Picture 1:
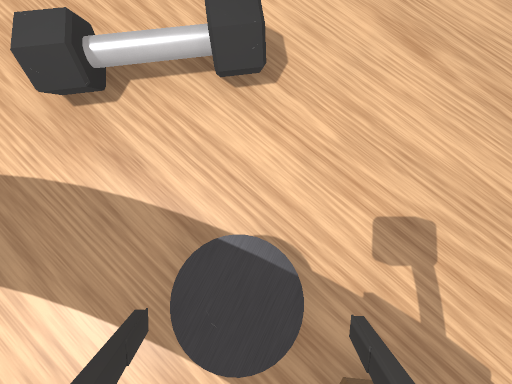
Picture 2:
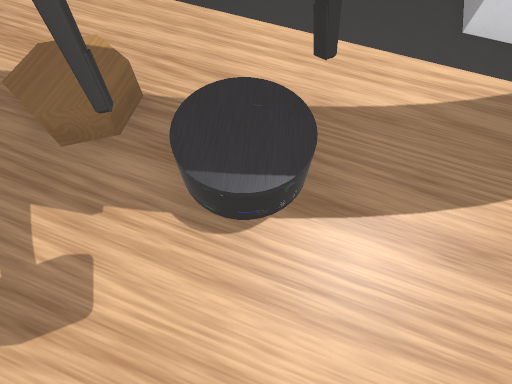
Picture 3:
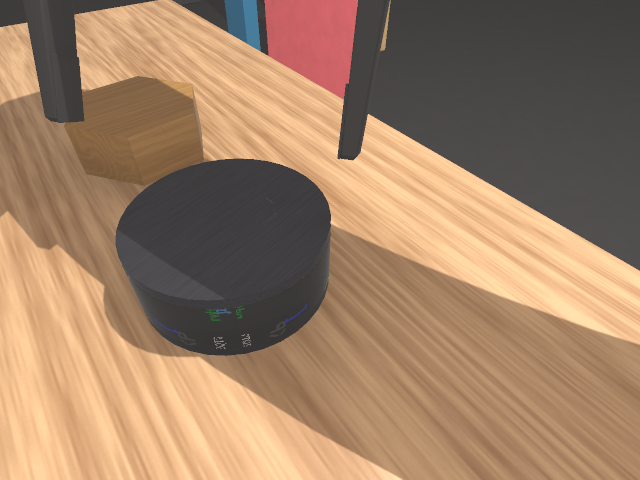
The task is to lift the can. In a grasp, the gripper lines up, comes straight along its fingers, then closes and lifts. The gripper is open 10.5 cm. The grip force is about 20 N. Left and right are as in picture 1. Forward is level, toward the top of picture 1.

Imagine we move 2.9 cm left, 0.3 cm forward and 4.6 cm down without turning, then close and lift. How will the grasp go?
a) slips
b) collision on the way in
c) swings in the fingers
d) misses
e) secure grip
b

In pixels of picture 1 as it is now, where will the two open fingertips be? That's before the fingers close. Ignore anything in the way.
(129, 302) and (283, 306)

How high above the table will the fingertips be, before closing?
2.0 cm
